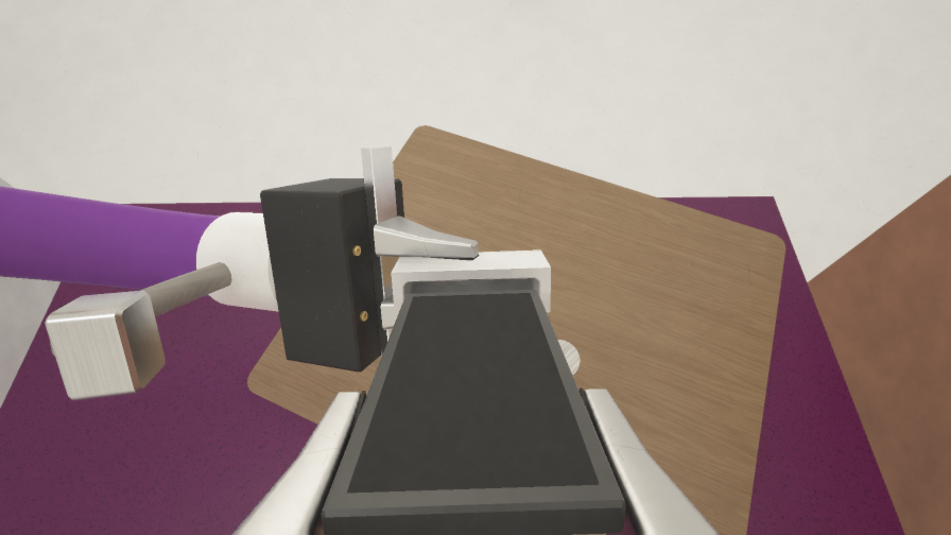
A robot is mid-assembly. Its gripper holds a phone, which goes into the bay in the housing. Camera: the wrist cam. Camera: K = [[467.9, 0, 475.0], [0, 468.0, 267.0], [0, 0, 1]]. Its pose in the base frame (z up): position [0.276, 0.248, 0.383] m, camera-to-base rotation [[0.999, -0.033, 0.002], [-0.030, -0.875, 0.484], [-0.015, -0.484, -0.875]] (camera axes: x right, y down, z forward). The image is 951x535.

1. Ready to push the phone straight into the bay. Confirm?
Yes. It's lined up and straight, so slide it straight in.
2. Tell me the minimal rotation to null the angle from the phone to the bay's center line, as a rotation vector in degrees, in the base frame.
[0, 0, 0]
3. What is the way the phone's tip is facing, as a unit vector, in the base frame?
[0.00, 0.71, -0.70]
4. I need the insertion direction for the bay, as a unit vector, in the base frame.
[0.00, 0.71, -0.70]
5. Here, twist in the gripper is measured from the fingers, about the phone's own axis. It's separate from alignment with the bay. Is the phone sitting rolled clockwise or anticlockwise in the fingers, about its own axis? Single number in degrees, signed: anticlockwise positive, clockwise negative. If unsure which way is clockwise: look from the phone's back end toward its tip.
1
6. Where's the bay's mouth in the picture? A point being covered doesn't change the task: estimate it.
[471, 292]
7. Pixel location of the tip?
[471, 299]
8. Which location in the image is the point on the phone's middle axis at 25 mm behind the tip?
[472, 321]
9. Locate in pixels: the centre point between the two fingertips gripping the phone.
[472, 400]
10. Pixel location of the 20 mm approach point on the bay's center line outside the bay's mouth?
[472, 308]
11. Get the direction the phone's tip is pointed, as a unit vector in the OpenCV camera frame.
[-0.01, -0.29, 0.96]
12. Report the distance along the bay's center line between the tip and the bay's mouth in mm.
6.8 mm
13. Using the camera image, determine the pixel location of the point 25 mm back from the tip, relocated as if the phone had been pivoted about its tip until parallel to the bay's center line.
[472, 321]
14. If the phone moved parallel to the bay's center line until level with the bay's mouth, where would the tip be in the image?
[471, 294]
